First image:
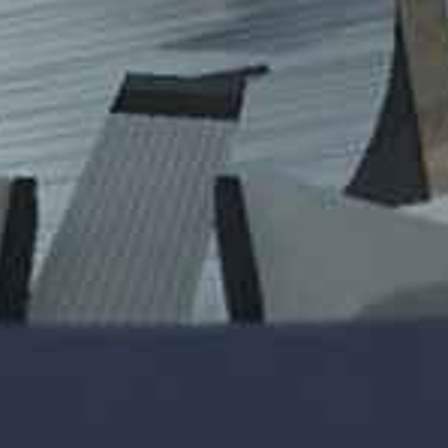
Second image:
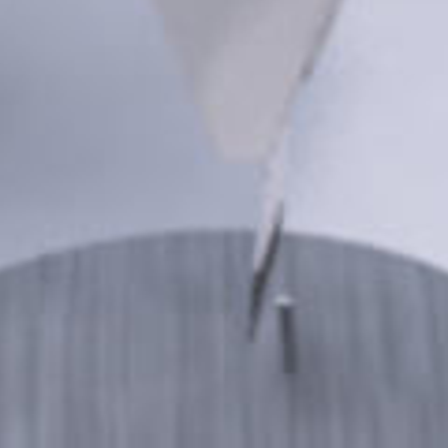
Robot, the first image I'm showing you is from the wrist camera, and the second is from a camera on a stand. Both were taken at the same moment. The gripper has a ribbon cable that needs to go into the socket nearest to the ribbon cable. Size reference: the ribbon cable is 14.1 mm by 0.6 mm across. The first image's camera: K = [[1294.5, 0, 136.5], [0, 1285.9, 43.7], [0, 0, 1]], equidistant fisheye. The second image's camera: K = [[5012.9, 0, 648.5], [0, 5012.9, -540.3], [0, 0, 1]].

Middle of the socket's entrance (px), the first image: (206, 81)
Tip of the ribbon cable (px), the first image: (186, 78)
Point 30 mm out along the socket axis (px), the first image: (184, 180)
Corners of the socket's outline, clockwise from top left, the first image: (144, 86), (266, 65), (268, 75), (147, 96)
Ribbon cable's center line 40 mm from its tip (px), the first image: (118, 277)
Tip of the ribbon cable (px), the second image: (262, 304)
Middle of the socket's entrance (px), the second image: (286, 335)
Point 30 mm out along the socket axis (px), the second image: (273, 113)
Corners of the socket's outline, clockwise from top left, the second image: (279, 300), (289, 299), (293, 371), (282, 371)
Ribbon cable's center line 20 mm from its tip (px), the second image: (275, 165)
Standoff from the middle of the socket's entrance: 5 mm
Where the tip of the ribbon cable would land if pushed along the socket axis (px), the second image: (265, 343)
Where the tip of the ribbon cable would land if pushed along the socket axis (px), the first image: (190, 63)
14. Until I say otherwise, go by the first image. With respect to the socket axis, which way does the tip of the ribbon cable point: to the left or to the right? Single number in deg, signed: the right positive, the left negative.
+2
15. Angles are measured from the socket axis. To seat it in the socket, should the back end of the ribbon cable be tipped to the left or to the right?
right
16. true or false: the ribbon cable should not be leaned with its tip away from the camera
false
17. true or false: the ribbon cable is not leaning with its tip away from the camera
true
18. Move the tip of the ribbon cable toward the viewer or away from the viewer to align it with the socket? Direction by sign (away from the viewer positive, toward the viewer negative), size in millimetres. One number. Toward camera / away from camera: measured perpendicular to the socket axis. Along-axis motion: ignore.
+2
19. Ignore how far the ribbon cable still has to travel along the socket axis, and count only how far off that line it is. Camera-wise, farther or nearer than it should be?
Nearer
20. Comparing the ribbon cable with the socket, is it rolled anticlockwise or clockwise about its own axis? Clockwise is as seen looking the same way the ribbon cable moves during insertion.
Clockwise
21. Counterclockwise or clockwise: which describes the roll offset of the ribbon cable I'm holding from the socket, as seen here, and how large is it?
Clockwise, 13°.
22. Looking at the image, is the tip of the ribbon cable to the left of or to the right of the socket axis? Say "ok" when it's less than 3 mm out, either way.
ok
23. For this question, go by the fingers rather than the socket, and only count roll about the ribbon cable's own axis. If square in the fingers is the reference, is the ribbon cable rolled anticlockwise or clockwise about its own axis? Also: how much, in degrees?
Anticlockwise, 1°
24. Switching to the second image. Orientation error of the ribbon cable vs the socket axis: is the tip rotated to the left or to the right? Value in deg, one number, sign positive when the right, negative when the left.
-7
